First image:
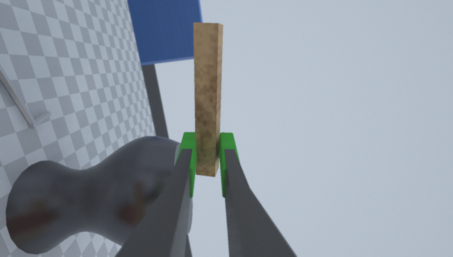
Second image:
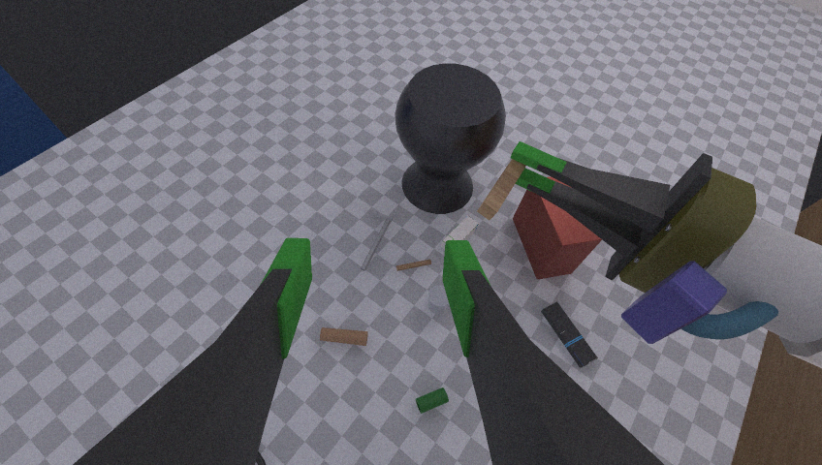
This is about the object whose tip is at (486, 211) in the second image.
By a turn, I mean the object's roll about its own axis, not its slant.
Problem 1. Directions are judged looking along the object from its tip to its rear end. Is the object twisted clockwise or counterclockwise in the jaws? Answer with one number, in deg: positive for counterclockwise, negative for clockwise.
-13
